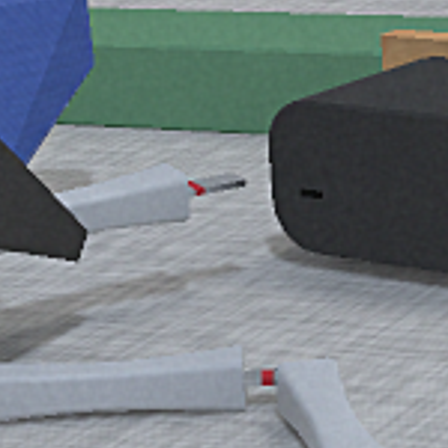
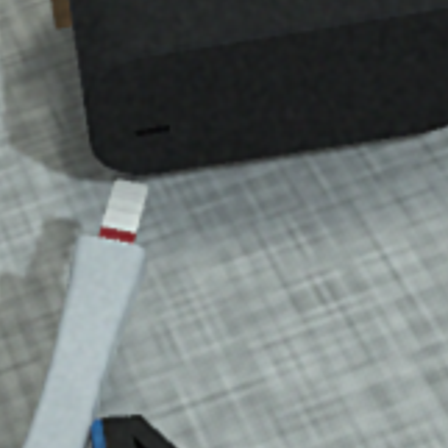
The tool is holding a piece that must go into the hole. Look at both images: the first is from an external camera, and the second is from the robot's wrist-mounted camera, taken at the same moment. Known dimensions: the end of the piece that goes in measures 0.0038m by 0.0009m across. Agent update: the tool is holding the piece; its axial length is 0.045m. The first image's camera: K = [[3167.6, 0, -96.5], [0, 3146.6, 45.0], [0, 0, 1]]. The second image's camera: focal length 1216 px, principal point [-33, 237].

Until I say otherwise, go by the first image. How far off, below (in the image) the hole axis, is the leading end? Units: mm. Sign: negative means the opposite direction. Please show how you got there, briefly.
Leading end at [240, 179], hole at [311, 193]
Gap along the axis ≈ 10.6 mm
Pushed straight in, it lands at [289, 161]
Its miss has a component of 37.9 px up in the image
Scale that way ≈ 7.21 px/mm
Offset = 37.9 / 7.21 = 5.3 mm
Final answer: -5.3

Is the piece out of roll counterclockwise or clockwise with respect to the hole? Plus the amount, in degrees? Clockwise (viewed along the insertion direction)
clockwise, 5°

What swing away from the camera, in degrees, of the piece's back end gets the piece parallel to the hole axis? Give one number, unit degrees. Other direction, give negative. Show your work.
Leading end at [240, 179]
20 mm back along its center line: [110, 205]
If it were straight, that would be at [143, 213]
The difference has a component of 34.9 px away from the camera
At about 5.34 px/mm, that's 34.9 / 5.34 = 6.5 mm
Its back end leans asin(6.5 / 20) = 19° that way, so its leading end points toward the camera
Final answer: -19

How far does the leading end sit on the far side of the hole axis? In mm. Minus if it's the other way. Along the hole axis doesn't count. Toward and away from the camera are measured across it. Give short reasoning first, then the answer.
The first image: leading end at [240, 179], hole at [311, 193]
The second image: leading end at [132, 183], hole at [152, 131]
Let g be the gap along the axis, d the offset away from the first image's camera, and s the offset downward in the first image
s ≈ -5.3 mm
In the first image it looks 8.3 mm out along the axis: 0.66 g + 0.75 d + 0.01 s = 8.3
In the second image it looks -3.2 mm across the axis (right is positive): -0.95 d + 0.3 s = -3.2
Solving: g = 10.7 mm, d = 1.7 mm
Final answer: +1.7

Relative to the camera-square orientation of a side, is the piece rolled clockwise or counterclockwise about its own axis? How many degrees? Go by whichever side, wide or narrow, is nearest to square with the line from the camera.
Hard to tell from this view: probably between 29° clockwise and 6° counterclockwise. A closer look or another angle would help.

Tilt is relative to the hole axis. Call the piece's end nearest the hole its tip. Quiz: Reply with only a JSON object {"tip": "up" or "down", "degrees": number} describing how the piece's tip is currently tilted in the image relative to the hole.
{"tip": "down", "degrees": 7}

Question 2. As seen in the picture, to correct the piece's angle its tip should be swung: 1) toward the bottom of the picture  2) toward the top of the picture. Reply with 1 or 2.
2

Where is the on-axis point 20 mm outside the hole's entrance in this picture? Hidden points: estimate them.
[218, 228]

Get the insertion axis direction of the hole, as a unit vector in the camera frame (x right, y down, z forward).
[0.71, -0.20, 0.67]

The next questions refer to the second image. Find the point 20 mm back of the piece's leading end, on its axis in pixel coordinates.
[88, 337]

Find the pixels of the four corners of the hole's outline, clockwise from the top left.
[135, 130], [169, 125], [169, 131], [135, 136]

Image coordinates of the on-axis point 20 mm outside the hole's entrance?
[178, 270]

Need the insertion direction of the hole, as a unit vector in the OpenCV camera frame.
[-0.05, -0.81, 0.59]

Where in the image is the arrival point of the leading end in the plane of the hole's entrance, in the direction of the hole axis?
[120, 112]
